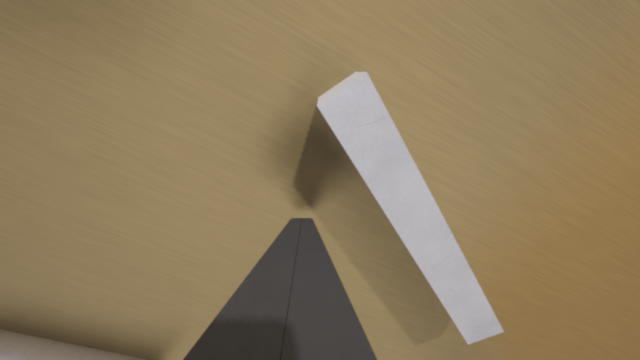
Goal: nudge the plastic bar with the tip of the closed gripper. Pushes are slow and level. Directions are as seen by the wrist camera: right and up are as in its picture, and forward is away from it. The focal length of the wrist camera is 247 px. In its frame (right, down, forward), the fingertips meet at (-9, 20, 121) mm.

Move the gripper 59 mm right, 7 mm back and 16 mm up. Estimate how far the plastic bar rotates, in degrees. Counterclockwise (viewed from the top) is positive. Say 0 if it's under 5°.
-24

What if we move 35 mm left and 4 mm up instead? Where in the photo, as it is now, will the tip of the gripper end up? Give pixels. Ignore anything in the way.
(231, 213)

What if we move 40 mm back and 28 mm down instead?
(293, 326)

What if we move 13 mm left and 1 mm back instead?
(275, 221)
